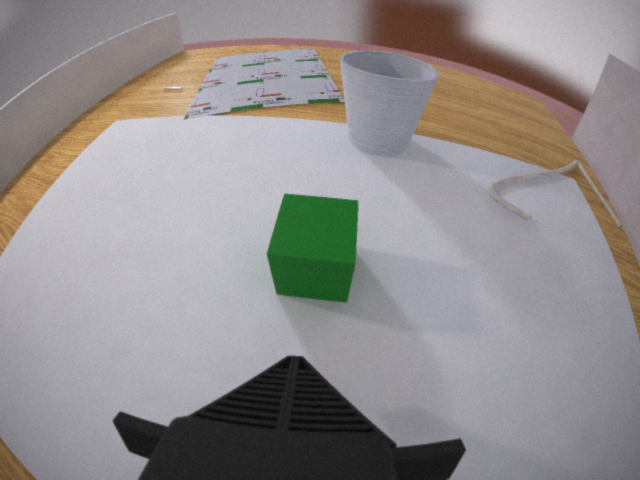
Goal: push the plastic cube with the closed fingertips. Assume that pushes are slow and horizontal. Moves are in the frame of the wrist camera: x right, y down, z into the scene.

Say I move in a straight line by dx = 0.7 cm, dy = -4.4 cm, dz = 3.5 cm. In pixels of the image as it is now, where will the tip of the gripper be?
[313, 259]

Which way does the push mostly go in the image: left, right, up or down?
up

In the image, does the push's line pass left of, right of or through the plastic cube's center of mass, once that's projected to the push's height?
Through it

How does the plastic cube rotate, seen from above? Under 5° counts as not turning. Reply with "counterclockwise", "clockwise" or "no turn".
no turn

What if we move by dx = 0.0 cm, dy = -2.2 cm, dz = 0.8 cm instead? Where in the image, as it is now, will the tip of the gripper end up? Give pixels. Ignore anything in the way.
[296, 313]

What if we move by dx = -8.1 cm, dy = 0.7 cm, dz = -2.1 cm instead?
[118, 376]

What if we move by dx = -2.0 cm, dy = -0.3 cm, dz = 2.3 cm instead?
[261, 338]

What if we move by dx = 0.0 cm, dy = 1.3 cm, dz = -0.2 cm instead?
[296, 390]

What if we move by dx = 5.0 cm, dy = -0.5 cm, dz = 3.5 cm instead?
[388, 328]

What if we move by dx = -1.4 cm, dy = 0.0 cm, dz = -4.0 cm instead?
[241, 410]
